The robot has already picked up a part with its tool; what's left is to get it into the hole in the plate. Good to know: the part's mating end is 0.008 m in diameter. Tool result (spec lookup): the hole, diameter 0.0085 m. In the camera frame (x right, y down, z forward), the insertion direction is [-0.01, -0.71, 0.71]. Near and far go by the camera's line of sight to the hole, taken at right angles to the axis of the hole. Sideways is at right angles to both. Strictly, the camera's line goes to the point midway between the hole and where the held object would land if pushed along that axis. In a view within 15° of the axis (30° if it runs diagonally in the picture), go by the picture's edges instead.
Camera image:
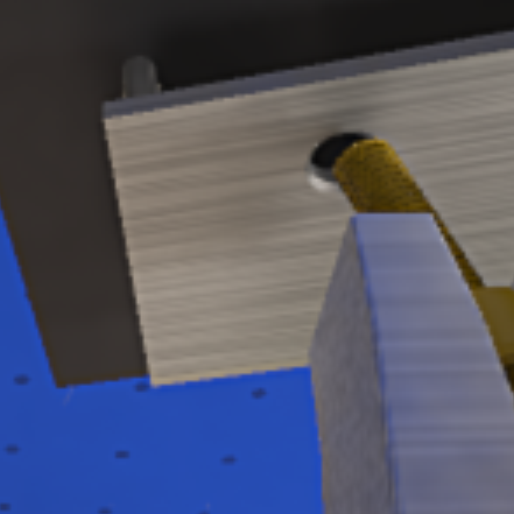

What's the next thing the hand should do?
Tilt the part's tail end 6.2° left and 9.6° closer to the camera, pivoting on its leading end. Shift the part 2.2 mm left and 2.5 mm farther from the camera. Then guide it straight in.
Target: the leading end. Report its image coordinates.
(362, 160)
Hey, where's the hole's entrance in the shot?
(343, 162)
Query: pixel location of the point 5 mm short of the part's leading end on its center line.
(378, 187)
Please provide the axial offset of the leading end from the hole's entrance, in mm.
4.0
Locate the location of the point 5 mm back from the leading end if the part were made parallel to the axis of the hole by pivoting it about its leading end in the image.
(372, 184)
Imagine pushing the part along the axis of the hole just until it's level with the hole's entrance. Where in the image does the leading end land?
(353, 142)
